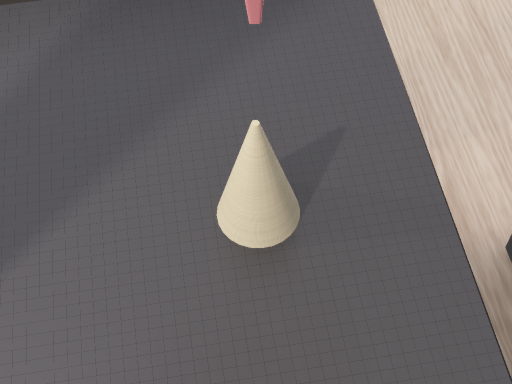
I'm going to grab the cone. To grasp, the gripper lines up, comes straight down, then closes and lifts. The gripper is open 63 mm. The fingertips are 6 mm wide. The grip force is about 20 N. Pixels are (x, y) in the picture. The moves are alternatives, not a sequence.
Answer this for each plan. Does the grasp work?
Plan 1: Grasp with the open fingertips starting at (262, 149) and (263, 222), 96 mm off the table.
No
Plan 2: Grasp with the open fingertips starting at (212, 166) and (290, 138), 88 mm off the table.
Yes
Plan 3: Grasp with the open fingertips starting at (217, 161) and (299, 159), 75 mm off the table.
Yes
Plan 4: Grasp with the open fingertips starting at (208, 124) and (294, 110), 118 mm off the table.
No
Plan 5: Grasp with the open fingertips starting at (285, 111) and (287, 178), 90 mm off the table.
No
